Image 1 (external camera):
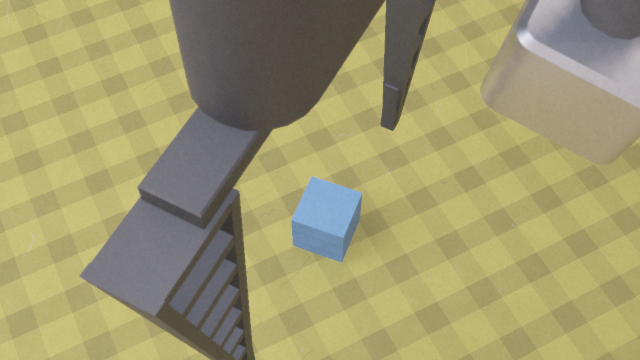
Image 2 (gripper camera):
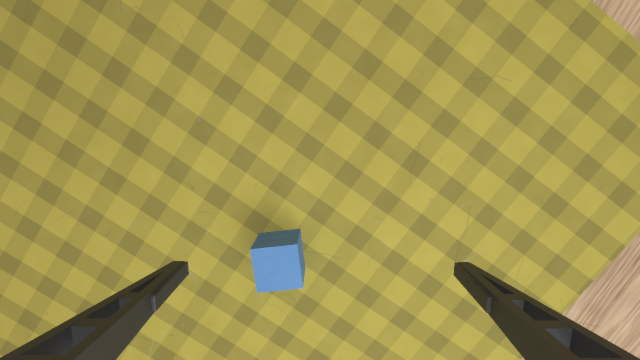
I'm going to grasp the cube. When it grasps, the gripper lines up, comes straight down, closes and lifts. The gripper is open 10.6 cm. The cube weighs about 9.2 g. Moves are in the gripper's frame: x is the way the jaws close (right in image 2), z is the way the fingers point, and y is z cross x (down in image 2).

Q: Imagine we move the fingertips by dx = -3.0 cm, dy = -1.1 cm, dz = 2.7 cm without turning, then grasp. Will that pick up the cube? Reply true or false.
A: false

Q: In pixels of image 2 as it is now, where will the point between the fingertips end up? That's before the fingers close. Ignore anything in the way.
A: [257, 221]

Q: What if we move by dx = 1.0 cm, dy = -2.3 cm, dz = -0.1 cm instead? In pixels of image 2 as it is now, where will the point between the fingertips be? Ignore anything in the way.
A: [347, 212]

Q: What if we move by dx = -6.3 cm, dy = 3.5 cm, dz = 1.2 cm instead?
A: [183, 326]

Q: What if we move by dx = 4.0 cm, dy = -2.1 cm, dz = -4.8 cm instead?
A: [487, 274]

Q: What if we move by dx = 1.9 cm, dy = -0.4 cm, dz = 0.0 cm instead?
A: [368, 259]
